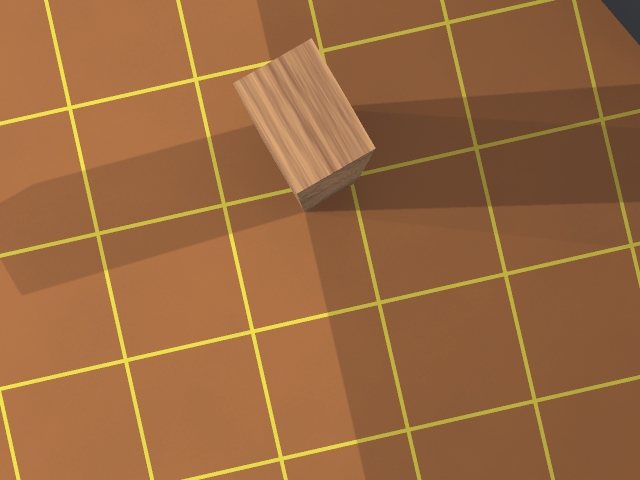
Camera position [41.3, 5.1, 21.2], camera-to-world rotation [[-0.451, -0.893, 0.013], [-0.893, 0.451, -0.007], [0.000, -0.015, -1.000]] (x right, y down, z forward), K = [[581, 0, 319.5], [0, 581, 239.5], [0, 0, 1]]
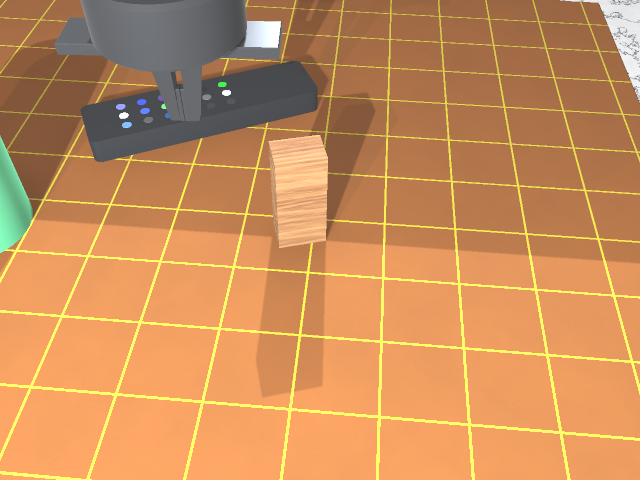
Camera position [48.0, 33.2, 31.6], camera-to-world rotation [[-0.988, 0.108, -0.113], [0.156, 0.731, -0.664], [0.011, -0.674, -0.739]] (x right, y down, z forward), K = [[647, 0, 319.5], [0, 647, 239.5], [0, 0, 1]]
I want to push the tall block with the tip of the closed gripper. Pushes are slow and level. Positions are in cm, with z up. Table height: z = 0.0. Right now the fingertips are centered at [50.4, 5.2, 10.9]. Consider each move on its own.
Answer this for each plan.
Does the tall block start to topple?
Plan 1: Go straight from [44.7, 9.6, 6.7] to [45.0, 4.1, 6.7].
Yes
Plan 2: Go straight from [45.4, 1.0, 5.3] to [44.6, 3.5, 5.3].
Yes
